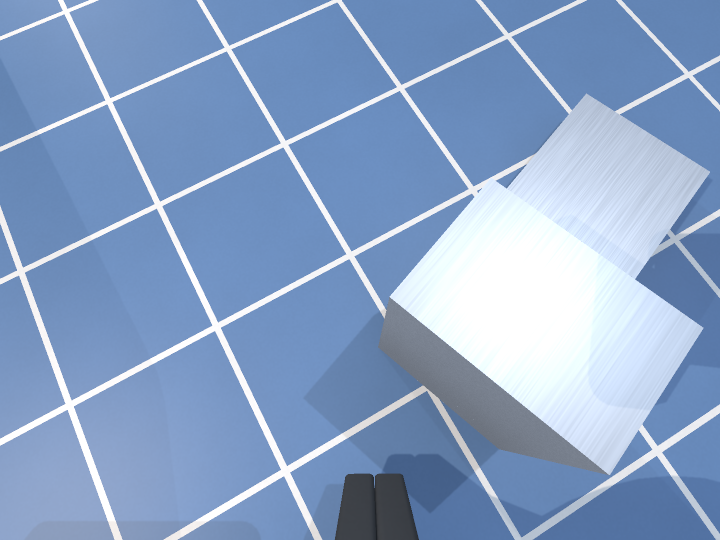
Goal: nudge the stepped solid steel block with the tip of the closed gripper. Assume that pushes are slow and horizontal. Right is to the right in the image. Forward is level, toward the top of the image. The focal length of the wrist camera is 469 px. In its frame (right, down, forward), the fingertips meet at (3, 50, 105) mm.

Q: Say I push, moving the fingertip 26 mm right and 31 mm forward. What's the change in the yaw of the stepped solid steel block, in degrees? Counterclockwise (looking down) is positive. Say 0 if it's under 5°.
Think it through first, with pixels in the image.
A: The push goes from (374, 492) to (480, 352).
In the image, it goes mostly up.
The center of mass is at (526, 293). Projected to the push's height, it's at (516, 301).
The push's line passes through the center of mass.
Pushing up, through the center of mass, slides it with almost no turn.
Answer: 0

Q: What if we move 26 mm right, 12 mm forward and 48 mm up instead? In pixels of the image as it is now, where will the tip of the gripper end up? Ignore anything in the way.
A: (575, 447)

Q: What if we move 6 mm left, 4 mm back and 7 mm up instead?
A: (345, 519)
